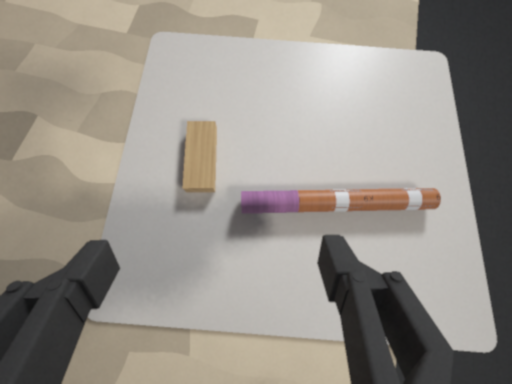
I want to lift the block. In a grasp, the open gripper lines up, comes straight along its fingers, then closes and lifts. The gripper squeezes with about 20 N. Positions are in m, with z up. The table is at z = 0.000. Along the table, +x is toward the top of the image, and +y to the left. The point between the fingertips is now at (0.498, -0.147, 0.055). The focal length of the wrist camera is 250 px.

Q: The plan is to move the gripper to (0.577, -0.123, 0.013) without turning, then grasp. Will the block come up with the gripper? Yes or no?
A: Yes
